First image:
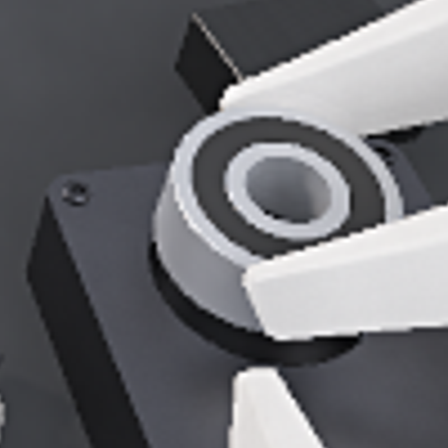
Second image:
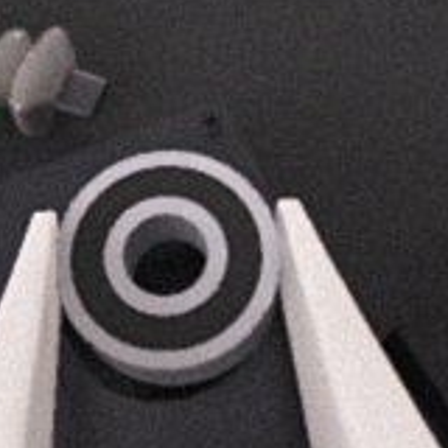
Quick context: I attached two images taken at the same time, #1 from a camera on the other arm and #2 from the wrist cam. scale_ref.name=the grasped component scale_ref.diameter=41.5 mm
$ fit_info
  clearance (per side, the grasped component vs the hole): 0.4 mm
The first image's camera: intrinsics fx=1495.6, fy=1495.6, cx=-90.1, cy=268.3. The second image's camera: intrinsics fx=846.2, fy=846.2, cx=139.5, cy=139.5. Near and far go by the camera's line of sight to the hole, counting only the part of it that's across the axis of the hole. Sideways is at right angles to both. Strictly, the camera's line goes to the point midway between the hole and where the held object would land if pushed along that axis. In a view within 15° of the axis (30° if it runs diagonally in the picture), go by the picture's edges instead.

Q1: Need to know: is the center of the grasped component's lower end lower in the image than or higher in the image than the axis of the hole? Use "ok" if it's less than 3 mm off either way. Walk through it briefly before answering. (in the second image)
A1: Lower end at (172, 277), hole at (160, 289)
Gap along the axis ≈ 4.5 mm
Pushed straight in, it lands at (174, 283)
Its miss has a component of 5.9 px up in the image
Scale that way ≈ 4.85 px/mm
Offset = 5.9 / 4.85 = 1.2 mm
So: ok
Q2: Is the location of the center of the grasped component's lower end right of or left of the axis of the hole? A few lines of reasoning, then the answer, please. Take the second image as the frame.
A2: Lower end at (172, 277), hole at (160, 289)
Gap along the axis ≈ 4.5 mm
Pushed straight in, it lands at (174, 283)
Its miss has a component of 13.9 px right
Scale that way ≈ 4.93 px/mm
Offset = 13.9 / 4.93 = 2.8 mm
So: Right
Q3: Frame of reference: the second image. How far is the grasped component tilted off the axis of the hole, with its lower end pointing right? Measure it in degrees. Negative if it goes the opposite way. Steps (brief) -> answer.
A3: Lower end at (172, 277)
10 mm back along its center line: (167, 262)
If it were straight, that would be at (169, 263)
The difference has a component of 1.8 px left
At about 5.33 px/mm, that's 1.8 / 5.33 = 0.3 mm
Its back end leans asin(0.3 / 10) = 2° that way, so its lower end points right
So: 2
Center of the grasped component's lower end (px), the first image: (264, 242)
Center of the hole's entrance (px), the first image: (264, 270)
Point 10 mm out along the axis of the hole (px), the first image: (280, 235)
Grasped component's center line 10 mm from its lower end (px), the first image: (279, 208)
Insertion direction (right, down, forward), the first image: [-0.11, 0.63, 0.77]
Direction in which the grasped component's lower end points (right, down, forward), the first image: [-0.09, 0.60, 0.79]
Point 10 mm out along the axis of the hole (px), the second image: (156, 276)
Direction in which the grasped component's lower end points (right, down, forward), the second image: [0.13, 0.42, 0.90]
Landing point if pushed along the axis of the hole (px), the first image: (257, 257)
